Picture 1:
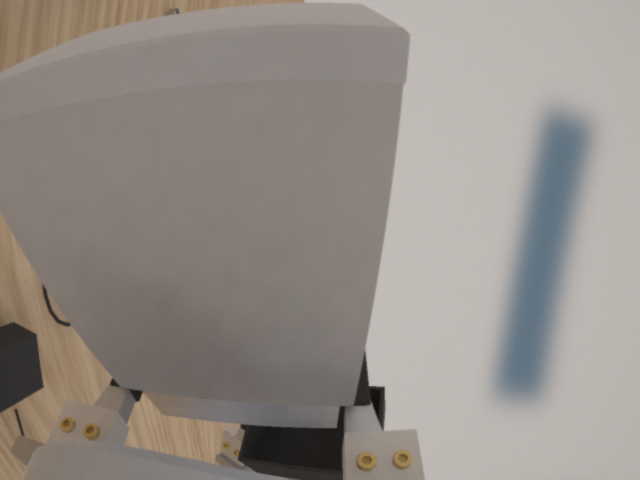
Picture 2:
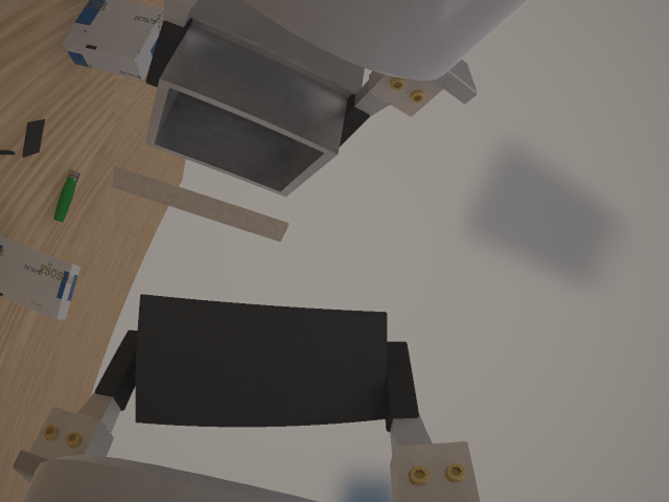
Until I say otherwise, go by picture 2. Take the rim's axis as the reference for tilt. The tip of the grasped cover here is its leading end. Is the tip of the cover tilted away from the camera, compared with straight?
No
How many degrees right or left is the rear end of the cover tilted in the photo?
9° right.
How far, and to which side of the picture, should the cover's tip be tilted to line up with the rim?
9° to the right
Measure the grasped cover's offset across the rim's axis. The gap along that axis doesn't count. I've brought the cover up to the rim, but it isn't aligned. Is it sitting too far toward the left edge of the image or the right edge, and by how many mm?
The right edge, 19.2 mm
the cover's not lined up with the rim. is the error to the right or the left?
to the right
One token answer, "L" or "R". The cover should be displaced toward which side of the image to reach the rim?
L
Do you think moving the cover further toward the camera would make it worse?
No
